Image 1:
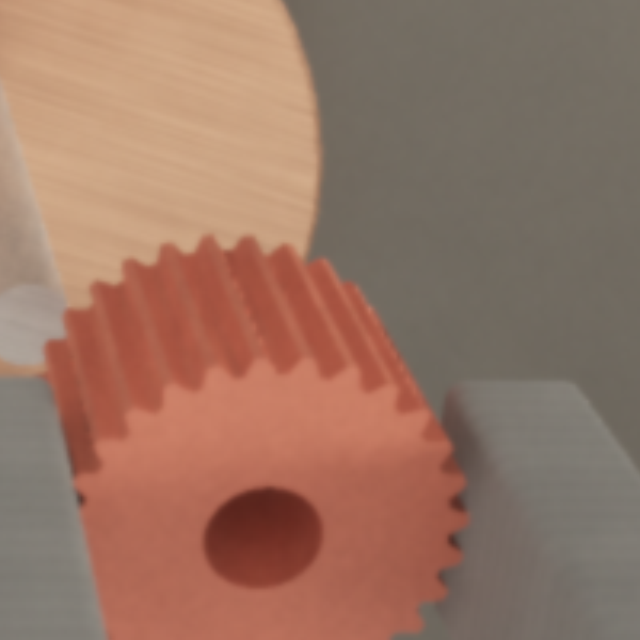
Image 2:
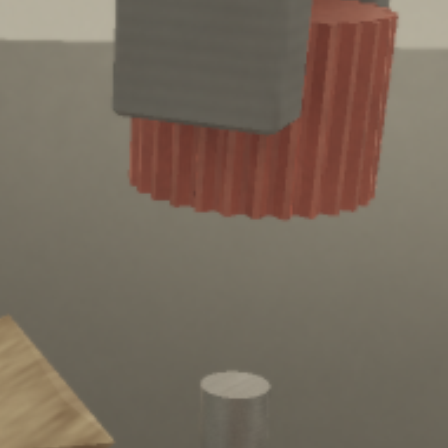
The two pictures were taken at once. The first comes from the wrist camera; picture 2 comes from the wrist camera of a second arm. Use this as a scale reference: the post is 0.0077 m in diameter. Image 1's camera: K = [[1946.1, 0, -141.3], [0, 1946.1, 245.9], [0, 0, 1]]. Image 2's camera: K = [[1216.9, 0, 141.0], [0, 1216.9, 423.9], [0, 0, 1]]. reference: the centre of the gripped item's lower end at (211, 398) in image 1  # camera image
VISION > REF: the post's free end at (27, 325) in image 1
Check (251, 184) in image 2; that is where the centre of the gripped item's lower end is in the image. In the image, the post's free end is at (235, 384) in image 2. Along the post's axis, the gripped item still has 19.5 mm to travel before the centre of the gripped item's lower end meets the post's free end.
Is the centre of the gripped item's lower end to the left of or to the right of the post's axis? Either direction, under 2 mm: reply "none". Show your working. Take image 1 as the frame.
Leading end at (211, 398), post at (27, 325)
Gap along the axis ≈ 19.5 mm
Pushed straight on, it lands at (168, 295)
Its miss has a component of 142.8 px to the right
Scale that way ≈ 11.67 px/mm
Offset = 142.8 / 11.67 = 12.2 mm
Answer: Right
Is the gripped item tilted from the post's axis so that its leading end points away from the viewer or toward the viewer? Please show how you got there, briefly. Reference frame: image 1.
If it were straight, the gripped item would be seen about 29° from end-on
It's seen about 31° from end-on
Its rear end leans 31 - 29 = 2° away from the viewer, so its leading end points toward the viewer
Answer: Toward
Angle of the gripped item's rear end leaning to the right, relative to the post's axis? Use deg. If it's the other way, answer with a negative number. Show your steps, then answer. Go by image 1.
Leading end at (211, 398)
10 mm back along its center line: (236, 466)
If it were straight, that would be at (238, 461)
The difference has a component of 3.0 px to the left
At about 14.02 px/mm, that's 3.0 / 14.02 = 0.2 mm
Its rear end leans asin(0.2 / 10) = 1° that way, so its leading end points to the right
Answer: -1
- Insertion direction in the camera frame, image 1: [-0.02, -0.38, 0.92]
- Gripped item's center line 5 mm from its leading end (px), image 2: (254, 140)
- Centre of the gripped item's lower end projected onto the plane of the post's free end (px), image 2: (242, 345)
